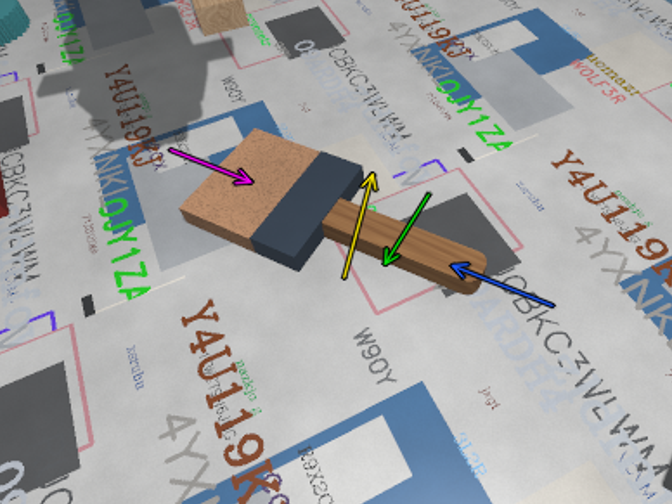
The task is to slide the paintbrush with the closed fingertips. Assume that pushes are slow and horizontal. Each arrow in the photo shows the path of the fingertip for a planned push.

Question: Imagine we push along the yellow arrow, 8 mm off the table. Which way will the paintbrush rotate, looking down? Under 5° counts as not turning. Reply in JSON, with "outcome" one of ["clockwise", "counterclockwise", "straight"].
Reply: {"outcome": "counterclockwise"}
